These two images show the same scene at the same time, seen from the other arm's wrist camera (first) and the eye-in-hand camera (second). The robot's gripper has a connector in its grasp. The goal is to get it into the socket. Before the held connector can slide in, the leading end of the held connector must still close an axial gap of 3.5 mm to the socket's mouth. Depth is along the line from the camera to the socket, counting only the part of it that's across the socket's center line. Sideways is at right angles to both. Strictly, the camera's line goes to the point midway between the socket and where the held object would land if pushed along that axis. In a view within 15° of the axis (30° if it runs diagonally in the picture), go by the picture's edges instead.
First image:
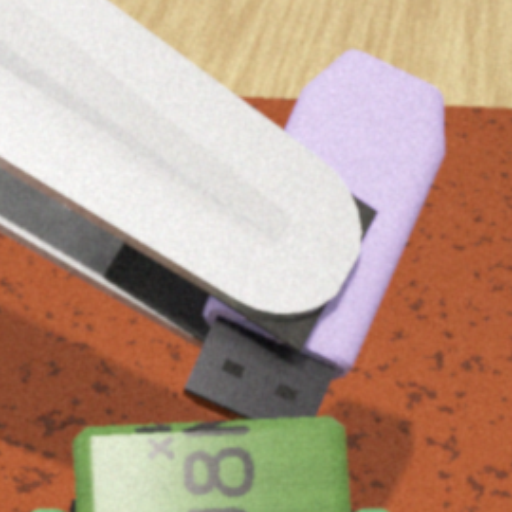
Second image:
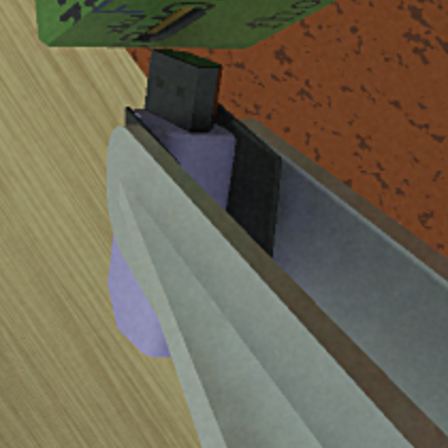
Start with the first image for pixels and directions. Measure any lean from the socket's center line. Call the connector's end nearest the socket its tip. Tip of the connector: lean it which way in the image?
Right
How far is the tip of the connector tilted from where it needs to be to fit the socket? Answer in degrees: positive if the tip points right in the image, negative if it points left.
-26.9°
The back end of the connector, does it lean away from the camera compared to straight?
Yes
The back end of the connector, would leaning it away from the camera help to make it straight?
No
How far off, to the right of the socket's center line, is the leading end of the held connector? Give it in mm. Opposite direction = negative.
3
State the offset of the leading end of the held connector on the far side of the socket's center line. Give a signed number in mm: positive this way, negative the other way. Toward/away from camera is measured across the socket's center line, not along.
4
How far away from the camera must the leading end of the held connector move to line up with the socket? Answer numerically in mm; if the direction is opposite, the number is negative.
-4
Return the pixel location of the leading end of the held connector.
[241, 420]
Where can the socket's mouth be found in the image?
[217, 447]
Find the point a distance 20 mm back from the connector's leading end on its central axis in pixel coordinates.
[314, 255]
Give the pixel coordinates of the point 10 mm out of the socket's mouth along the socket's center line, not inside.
[212, 353]
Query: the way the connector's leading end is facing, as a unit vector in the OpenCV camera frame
[-0.40, 0.91, -0.10]
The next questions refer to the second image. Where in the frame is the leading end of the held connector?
[189, 57]
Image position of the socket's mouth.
[171, 25]
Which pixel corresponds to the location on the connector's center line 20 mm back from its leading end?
[170, 197]
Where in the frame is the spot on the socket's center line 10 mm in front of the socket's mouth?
[180, 97]
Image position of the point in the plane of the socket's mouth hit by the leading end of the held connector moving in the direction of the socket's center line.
[186, 32]
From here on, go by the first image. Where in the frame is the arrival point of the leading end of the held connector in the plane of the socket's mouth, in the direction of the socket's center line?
[243, 452]
